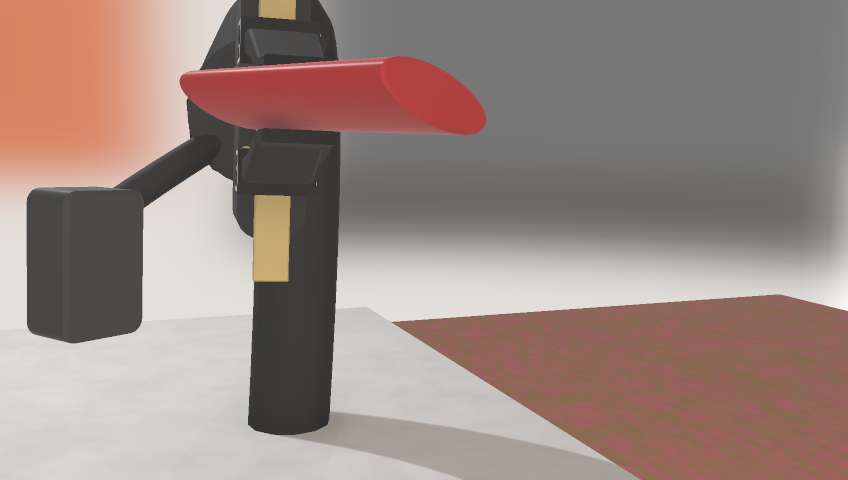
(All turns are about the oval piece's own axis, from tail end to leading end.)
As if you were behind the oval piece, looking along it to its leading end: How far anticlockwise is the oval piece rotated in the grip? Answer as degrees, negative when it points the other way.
17
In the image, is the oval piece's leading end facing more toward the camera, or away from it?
toward
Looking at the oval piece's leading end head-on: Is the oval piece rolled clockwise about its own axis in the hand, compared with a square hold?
yes
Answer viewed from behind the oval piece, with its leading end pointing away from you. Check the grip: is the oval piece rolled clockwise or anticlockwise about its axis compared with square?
anticlockwise
